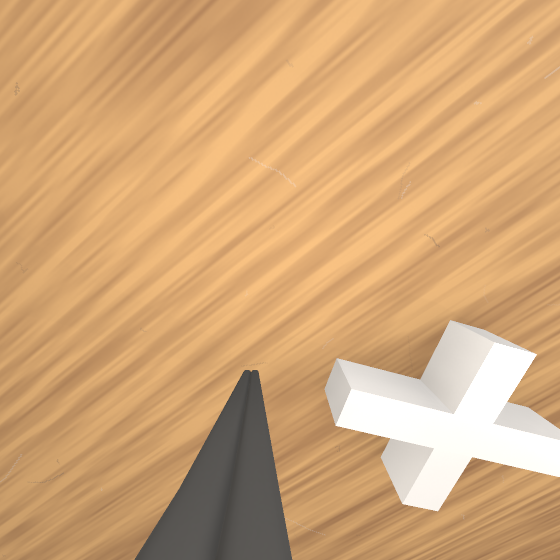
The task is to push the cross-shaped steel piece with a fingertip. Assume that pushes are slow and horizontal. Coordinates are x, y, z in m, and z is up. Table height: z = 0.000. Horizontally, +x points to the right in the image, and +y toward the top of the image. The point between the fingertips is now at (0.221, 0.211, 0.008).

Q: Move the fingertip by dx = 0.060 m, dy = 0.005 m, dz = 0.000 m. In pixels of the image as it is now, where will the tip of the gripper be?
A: (399, 370)

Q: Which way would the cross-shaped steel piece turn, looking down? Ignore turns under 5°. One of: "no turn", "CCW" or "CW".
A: CW
